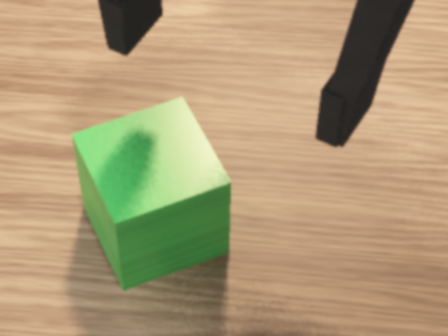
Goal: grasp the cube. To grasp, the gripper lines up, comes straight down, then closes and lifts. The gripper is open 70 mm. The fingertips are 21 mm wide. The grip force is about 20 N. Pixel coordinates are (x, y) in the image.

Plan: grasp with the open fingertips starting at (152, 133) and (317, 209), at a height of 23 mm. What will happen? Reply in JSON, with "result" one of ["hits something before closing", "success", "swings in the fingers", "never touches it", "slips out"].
{"result": "hits something before closing"}
